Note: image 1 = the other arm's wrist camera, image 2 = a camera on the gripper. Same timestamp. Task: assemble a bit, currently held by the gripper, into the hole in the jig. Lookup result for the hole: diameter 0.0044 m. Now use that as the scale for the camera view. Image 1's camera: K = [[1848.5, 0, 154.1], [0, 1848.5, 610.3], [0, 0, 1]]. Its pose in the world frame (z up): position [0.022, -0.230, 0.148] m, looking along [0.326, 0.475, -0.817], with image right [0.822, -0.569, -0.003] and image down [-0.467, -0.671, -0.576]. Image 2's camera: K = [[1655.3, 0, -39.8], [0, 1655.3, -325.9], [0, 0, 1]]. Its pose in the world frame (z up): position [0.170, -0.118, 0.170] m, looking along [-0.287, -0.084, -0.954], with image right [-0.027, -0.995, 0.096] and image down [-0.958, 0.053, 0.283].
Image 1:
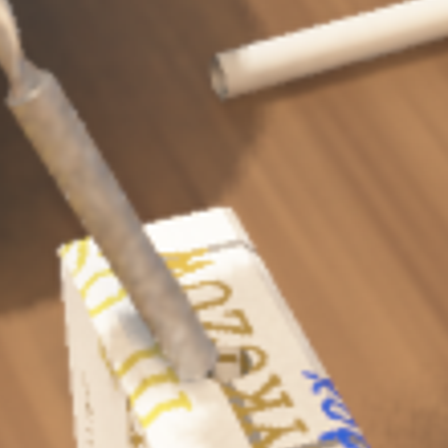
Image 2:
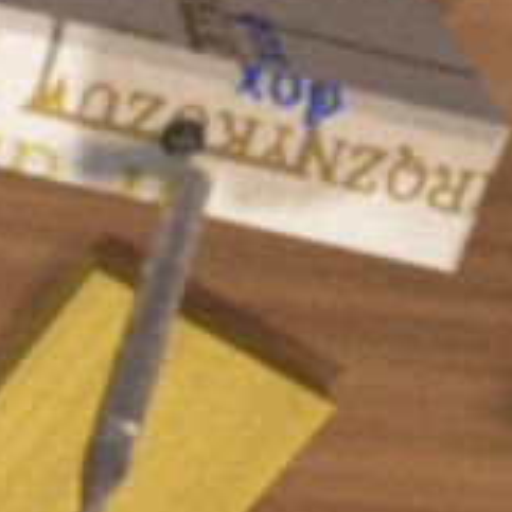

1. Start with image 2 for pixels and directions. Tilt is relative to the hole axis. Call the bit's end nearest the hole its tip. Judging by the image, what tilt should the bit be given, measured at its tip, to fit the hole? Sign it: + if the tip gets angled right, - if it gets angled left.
-24°

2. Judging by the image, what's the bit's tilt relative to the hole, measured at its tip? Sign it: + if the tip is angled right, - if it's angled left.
24°

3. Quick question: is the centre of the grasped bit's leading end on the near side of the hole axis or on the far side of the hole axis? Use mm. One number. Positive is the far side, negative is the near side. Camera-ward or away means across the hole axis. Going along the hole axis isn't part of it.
3

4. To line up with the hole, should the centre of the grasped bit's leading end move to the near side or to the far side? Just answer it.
Near side

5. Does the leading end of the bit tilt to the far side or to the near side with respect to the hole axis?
Near side

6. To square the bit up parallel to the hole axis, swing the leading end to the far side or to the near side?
Far side

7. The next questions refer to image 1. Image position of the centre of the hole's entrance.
(224, 363)

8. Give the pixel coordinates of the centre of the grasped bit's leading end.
(199, 366)

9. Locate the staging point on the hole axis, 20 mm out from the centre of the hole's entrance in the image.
(224, 156)

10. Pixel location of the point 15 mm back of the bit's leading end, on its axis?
(108, 217)

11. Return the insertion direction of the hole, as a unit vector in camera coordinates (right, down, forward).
[0.03, 0.65, 0.76]

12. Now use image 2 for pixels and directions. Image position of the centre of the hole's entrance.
(182, 137)

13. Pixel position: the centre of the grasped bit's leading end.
(193, 177)

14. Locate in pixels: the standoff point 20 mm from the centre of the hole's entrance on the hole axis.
(216, 268)

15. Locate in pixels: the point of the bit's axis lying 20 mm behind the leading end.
(137, 360)

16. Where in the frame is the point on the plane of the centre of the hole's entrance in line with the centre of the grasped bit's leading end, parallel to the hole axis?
(191, 166)

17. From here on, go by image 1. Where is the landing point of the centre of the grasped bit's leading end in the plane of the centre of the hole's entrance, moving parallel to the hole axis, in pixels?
(200, 383)

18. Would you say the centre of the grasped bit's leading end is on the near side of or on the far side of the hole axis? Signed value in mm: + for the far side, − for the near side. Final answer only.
-2

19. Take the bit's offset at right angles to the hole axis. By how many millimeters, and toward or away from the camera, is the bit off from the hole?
2 mm toward the camera.

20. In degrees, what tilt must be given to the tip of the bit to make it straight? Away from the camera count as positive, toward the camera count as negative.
+8°
